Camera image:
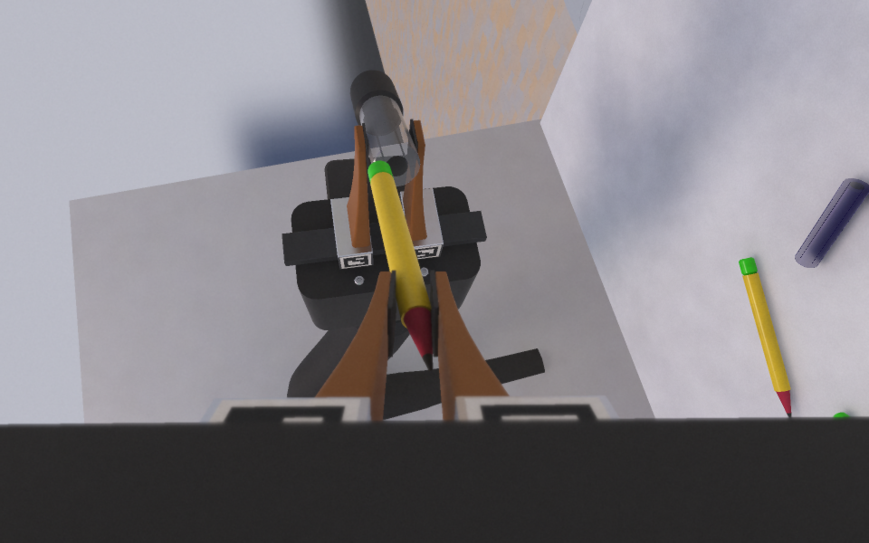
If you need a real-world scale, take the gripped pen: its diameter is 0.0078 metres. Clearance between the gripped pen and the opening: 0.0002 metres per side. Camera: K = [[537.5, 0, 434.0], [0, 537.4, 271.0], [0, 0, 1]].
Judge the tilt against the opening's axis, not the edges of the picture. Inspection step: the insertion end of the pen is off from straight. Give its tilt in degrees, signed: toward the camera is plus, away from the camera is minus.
-2°
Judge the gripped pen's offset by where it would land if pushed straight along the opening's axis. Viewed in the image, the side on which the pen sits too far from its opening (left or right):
Left
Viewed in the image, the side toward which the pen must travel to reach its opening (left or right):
Right
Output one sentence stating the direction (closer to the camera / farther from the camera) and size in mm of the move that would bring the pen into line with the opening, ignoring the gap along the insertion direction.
Move it 5 mm farther from the camera.
